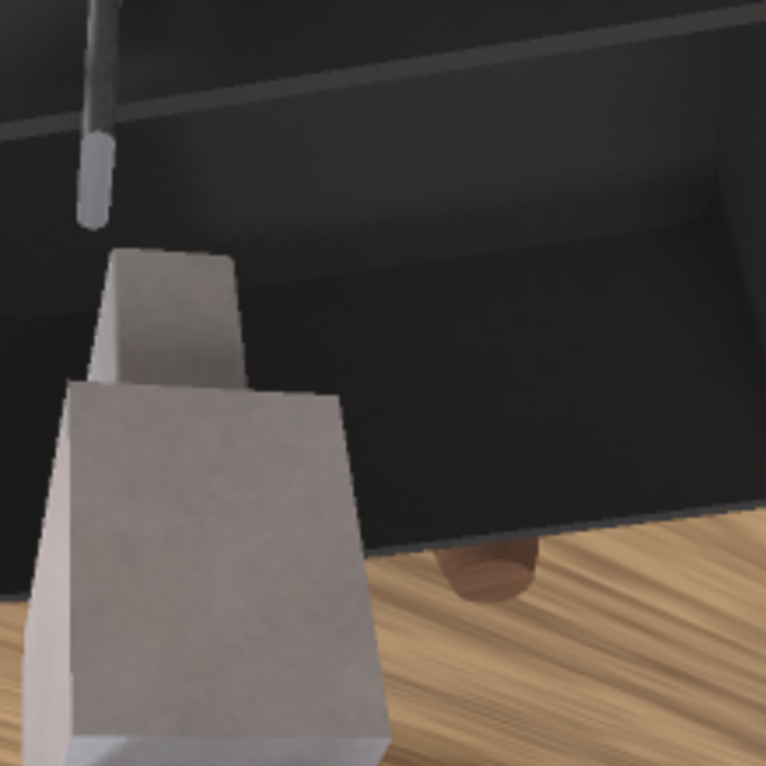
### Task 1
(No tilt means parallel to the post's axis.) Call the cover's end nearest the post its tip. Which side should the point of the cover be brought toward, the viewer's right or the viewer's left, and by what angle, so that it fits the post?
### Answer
The viewer's right, 3°

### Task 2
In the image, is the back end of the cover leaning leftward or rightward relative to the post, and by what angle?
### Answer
Rightward, 3°

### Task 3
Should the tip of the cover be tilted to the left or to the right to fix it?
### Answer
The tip should be tilted to the right.

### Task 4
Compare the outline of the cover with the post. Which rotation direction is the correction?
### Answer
Counterclockwise

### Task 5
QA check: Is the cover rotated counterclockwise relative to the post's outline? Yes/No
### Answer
No

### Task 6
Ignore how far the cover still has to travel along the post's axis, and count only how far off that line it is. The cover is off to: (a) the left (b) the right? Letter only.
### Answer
b

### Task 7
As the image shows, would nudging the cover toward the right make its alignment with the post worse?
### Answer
Yes

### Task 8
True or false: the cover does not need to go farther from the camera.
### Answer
False
